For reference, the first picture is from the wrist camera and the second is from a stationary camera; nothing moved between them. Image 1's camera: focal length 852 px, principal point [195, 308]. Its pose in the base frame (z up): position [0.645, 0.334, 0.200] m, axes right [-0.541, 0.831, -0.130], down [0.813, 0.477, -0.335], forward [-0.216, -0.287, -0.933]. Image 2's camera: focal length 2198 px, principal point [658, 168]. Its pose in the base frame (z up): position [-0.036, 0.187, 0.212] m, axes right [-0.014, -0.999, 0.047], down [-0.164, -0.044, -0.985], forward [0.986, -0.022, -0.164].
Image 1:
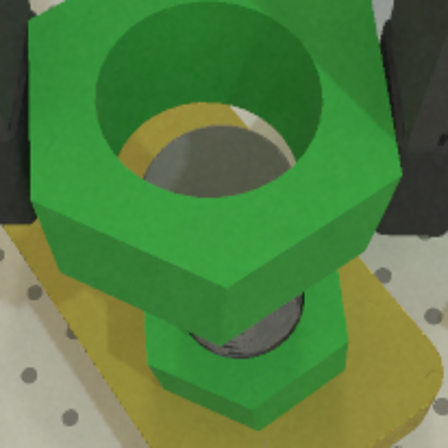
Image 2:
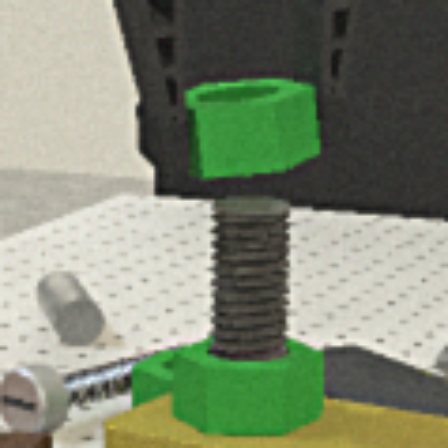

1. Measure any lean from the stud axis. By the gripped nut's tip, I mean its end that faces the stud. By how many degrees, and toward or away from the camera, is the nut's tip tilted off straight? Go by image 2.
2.5 degrees, away from the camera.
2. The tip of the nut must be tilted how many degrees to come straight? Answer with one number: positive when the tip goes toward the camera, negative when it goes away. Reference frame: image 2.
+2.5°
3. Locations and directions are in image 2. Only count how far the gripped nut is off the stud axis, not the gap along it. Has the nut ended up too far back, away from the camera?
Yes
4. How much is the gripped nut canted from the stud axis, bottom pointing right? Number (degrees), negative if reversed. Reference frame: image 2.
7.2
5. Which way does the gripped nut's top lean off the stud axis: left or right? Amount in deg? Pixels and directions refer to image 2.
left, 7.2 deg
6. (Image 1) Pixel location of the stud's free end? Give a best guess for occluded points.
[216, 191]
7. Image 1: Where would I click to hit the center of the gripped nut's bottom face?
[206, 183]
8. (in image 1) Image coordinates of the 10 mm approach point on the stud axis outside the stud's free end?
[208, 157]
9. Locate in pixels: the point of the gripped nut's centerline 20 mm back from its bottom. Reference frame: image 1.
[208, 97]
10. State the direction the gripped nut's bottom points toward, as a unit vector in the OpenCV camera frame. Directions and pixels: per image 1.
[0.00, 0.33, 0.94]
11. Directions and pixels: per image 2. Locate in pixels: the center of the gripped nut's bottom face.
[245, 161]
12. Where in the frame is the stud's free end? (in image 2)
[251, 203]
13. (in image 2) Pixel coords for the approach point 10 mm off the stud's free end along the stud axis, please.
[251, 170]
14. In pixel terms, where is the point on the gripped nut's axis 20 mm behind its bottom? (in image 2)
[237, 94]
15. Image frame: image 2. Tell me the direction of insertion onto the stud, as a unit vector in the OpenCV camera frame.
[-0.05, 0.99, 0.16]
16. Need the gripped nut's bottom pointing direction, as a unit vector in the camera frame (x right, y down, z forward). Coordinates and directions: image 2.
[0.07, 0.97, 0.23]
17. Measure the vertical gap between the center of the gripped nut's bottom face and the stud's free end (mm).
11.9 mm
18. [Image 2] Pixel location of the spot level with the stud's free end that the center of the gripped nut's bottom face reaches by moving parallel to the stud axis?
[244, 200]
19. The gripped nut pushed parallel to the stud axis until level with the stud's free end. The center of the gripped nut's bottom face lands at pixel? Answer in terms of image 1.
[216, 223]
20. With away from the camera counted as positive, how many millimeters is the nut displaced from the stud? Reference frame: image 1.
-4.9 mm
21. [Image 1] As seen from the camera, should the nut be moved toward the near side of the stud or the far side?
far
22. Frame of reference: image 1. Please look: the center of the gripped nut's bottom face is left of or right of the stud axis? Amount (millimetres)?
left, 1.1 mm
